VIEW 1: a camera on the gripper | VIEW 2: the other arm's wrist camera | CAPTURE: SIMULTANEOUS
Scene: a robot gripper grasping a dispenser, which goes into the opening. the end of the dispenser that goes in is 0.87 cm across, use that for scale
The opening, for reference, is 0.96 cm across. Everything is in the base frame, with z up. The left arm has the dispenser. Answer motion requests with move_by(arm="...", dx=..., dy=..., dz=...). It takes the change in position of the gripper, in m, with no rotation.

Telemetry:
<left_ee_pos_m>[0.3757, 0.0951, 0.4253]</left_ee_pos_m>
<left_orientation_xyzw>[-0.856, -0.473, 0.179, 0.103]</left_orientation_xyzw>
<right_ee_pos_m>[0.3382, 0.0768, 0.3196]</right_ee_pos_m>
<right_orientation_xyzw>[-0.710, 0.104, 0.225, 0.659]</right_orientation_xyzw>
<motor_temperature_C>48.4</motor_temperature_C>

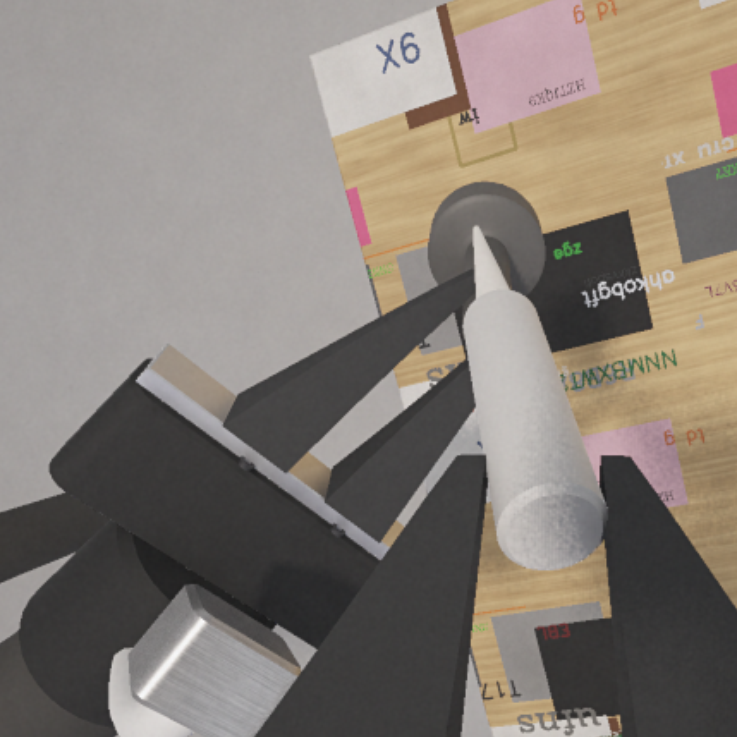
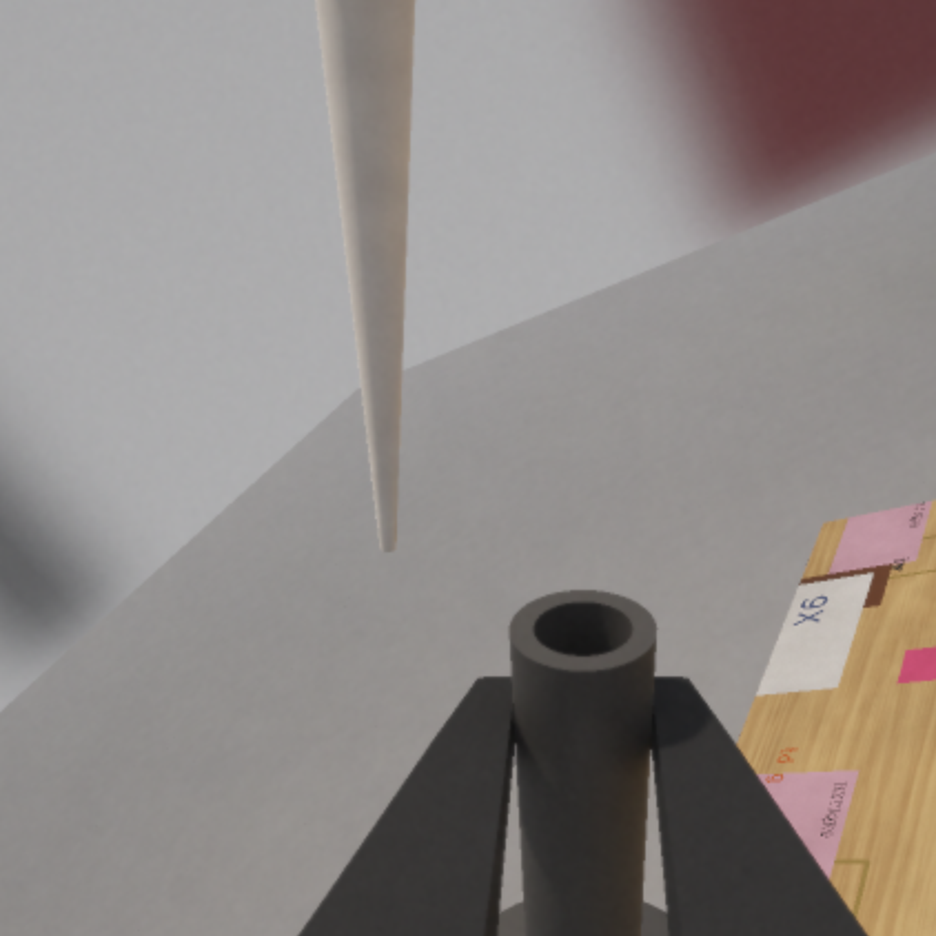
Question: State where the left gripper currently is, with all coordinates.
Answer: [0.3757, 0.0951, 0.4253]

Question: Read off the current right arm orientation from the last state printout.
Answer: [-0.710, 0.104, 0.225, 0.659]
